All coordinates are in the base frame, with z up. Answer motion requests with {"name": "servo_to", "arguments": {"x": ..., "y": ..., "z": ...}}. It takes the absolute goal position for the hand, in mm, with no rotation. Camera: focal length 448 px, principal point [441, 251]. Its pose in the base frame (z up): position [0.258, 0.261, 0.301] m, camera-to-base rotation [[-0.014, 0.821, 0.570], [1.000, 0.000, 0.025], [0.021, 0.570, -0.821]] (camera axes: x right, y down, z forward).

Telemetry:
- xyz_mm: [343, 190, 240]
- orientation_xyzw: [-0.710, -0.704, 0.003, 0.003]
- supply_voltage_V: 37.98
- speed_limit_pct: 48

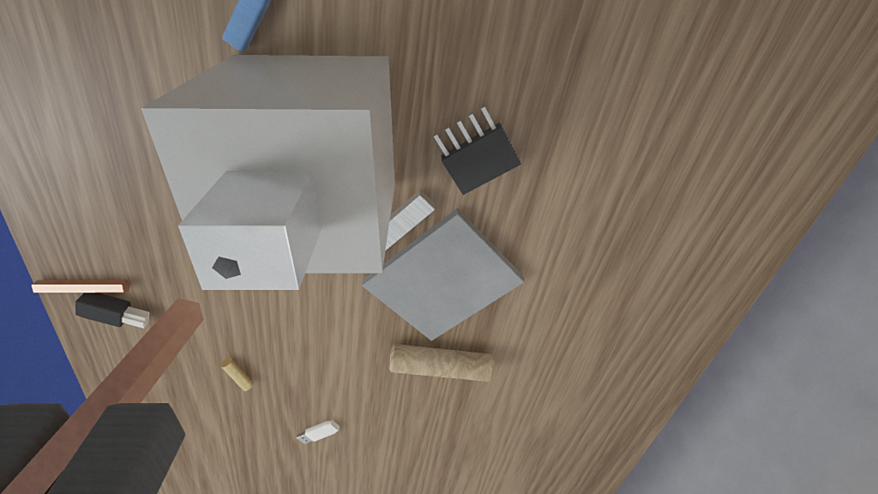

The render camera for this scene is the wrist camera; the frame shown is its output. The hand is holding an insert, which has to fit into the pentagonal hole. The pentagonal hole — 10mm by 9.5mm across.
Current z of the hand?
240 mm
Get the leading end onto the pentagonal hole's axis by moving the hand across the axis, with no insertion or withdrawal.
{"name": "servo_to", "arguments": {"x": 347, "y": 190, "z": 240}}
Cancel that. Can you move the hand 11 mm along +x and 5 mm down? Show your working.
Now at [343, 190, 240]
Move by [11, 0, -5]
x: 343 + 11 = 354
y: 190 + 0 = 190
z: 240 - 5 = 235
So: {"name": "servo_to", "arguments": {"x": 354, "y": 190, "z": 235}}
